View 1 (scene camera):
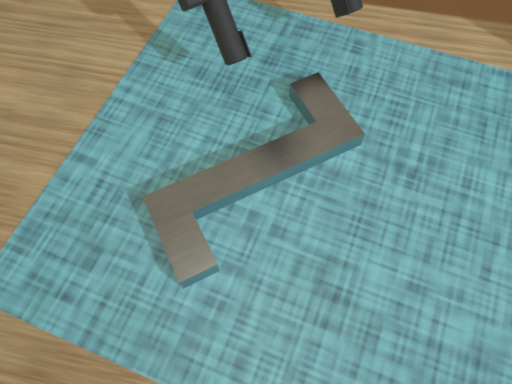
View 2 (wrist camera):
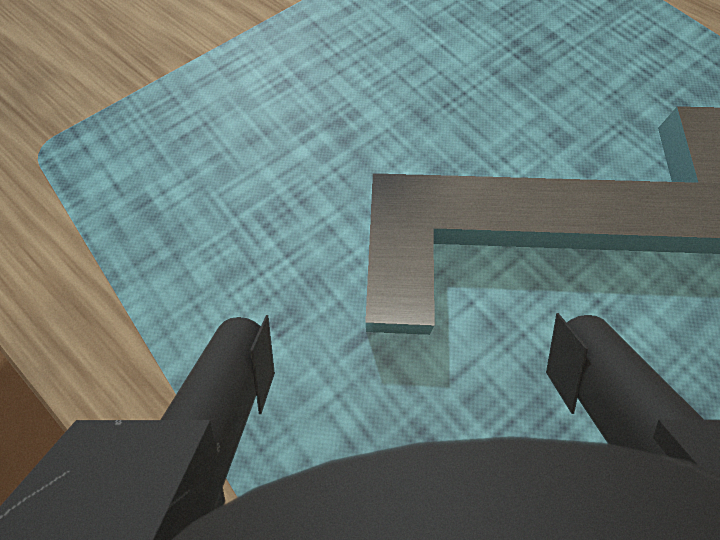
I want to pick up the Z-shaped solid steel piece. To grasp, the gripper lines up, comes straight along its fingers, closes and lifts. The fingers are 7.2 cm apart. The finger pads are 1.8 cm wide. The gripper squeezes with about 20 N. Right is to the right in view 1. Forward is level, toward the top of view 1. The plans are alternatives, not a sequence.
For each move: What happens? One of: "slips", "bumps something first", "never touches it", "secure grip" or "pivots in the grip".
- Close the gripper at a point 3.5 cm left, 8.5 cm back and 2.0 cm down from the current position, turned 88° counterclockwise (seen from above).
never touches it
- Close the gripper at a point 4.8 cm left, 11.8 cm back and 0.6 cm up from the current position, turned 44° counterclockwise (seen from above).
never touches it
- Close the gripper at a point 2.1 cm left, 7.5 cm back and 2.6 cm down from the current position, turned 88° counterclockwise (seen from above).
secure grip
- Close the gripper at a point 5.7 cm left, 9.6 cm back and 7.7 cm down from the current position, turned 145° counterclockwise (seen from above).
bumps something first
